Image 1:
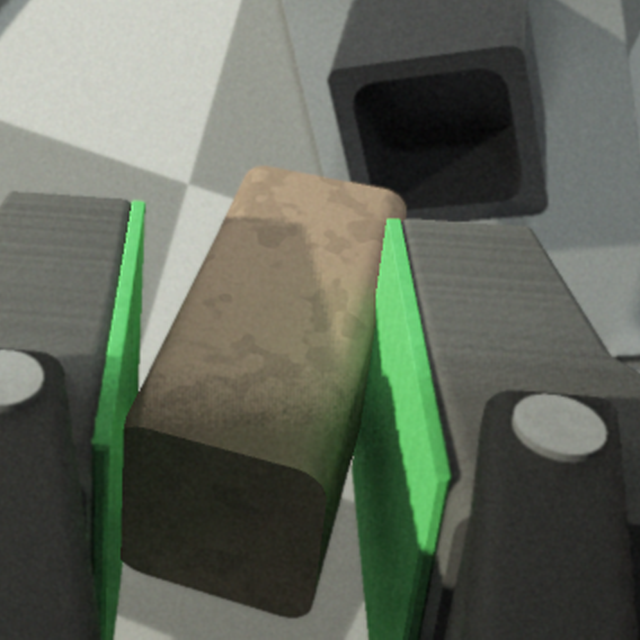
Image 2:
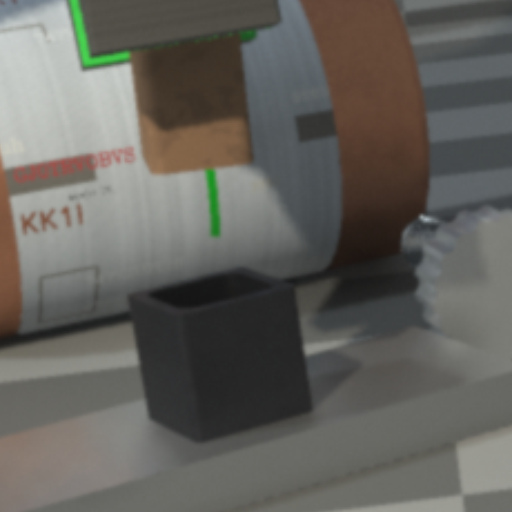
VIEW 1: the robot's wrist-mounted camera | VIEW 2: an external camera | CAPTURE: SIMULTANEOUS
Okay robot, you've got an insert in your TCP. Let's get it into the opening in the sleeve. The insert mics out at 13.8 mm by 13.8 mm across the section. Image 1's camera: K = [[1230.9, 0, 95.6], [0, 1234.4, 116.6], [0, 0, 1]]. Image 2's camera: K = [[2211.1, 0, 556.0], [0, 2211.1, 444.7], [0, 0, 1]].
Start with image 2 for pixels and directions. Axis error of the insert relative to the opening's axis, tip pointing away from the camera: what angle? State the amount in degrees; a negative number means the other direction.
4
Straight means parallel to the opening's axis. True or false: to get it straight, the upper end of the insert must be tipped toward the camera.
False
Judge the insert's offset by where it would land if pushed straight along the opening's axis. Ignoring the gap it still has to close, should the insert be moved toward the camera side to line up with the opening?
No
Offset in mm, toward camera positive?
8.6 mm
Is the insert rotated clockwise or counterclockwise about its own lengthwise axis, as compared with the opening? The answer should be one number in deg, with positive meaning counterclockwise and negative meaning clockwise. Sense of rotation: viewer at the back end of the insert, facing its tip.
-17
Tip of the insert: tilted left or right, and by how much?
Left by 2°
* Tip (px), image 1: (318, 244)
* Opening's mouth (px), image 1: (437, 142)
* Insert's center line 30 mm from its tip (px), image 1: (223, 500)
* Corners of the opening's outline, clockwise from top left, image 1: (348, 85), (504, 65), (526, 199), (376, 212)
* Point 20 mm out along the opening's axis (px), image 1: (423, 256)
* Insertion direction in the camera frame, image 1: [0.29, -0.46, 0.84]
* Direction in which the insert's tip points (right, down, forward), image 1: [0.36, -0.48, 0.80]
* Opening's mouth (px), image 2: (210, 290)
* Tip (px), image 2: (197, 158)
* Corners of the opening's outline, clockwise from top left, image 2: (141, 293), (235, 271), (279, 286), (183, 310)
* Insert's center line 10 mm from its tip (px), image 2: (188, 84)
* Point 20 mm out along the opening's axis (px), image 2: (187, 150)
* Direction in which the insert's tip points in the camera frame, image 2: [0.06, 0.93, 0.37]
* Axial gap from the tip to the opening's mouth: 20.3 mm
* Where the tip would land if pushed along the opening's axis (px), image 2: (221, 303)
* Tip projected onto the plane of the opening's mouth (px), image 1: (347, 132)
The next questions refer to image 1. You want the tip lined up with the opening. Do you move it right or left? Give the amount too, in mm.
Right, 8.7 mm
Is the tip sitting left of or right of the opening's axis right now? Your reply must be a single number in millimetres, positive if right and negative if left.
-8.7
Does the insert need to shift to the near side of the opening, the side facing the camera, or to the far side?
near
